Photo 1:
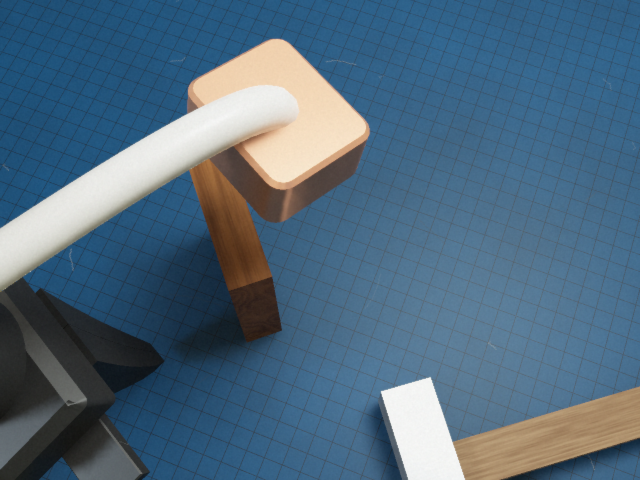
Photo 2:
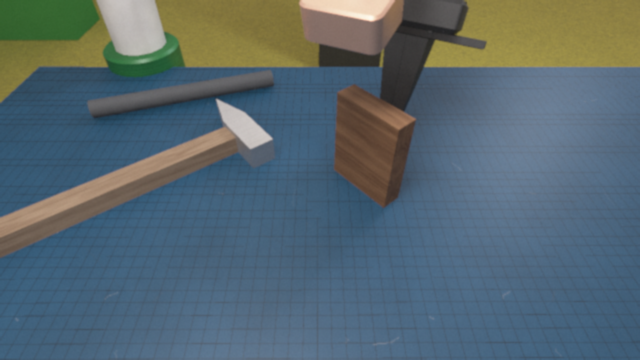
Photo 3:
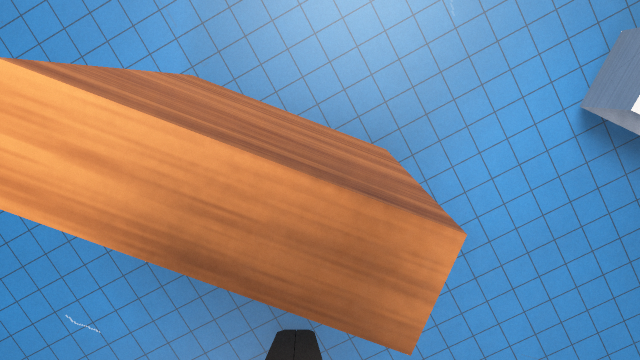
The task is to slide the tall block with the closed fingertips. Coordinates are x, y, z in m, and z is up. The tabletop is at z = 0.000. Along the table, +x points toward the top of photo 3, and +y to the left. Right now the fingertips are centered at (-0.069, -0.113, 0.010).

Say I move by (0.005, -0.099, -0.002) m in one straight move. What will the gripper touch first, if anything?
Nothing
